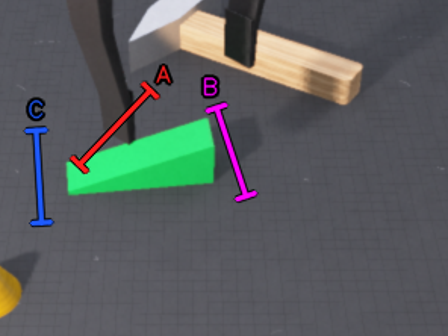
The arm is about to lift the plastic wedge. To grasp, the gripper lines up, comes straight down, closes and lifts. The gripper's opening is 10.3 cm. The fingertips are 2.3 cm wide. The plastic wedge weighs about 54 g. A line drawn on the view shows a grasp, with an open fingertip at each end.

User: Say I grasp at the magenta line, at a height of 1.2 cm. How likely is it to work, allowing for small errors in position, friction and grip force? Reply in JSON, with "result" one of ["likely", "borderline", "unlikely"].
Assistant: {"result": "unlikely"}
